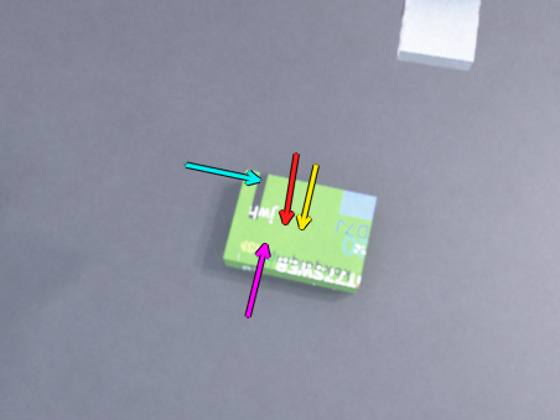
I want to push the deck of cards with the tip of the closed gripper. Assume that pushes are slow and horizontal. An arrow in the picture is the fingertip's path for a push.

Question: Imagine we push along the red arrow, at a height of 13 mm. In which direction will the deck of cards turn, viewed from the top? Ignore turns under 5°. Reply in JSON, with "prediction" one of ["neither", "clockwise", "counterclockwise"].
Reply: {"prediction": "counterclockwise"}
